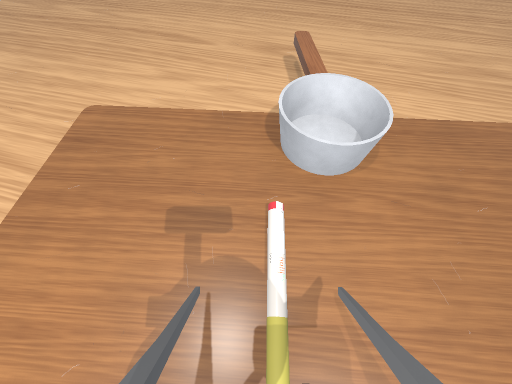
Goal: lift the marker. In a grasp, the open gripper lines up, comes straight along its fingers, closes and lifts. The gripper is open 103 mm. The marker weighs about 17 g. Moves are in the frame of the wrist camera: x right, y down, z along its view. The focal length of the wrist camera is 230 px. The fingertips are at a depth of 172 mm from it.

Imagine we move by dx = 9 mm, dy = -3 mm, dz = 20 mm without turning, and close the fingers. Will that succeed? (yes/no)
yes

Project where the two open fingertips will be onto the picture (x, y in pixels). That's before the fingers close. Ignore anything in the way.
(217, 276) and (340, 276)

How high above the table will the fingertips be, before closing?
12 mm

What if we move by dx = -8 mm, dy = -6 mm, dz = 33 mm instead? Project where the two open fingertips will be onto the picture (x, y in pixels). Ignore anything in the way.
(199, 267) and (315, 267)
